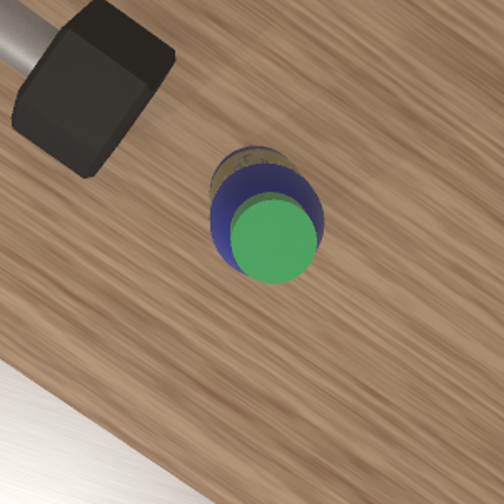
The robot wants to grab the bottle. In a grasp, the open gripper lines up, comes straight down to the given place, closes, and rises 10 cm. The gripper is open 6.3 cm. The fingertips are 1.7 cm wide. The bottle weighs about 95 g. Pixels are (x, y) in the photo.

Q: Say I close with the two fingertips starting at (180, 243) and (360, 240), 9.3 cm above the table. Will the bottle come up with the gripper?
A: Yes
